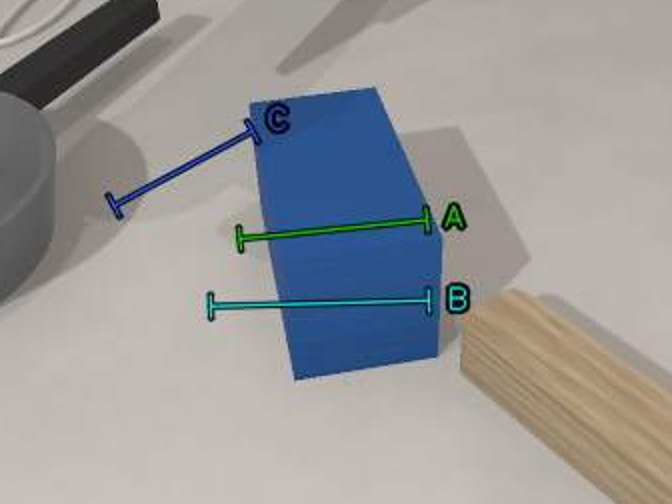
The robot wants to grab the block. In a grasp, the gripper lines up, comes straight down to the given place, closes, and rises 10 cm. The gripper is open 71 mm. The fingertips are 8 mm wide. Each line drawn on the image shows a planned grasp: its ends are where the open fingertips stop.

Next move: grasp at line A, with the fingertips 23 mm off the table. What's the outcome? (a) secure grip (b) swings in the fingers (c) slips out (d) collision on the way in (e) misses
a
